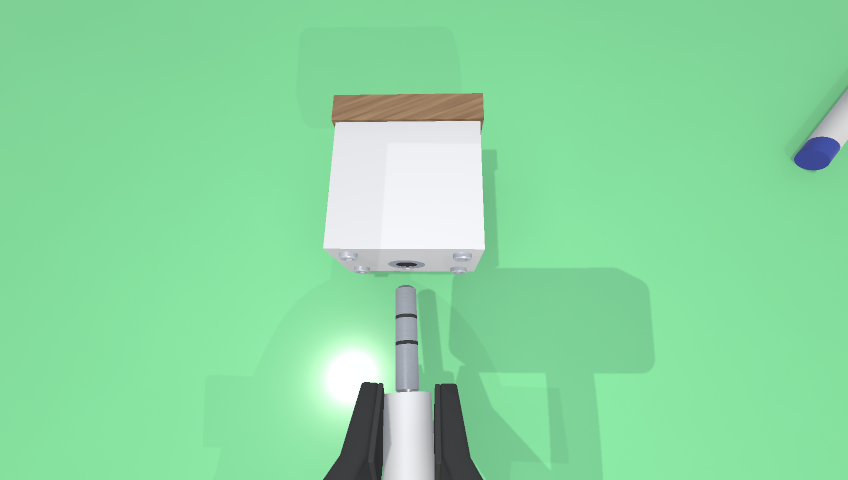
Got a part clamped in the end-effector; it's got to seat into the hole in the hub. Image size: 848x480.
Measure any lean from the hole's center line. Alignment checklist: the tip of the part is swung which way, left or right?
left
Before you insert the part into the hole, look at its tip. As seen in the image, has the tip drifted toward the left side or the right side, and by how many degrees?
The left side, 3 degrees
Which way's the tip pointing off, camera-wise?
Away from the camera.
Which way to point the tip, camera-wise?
Toward the camera.
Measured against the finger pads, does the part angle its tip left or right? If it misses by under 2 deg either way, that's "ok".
left
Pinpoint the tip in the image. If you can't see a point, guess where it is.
(405, 287)
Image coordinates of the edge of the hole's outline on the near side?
(406, 262)
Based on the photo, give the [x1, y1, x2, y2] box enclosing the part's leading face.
[398, 284, 412, 289]
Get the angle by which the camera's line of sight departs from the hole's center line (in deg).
77
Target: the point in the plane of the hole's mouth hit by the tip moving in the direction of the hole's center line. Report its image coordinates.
(406, 263)
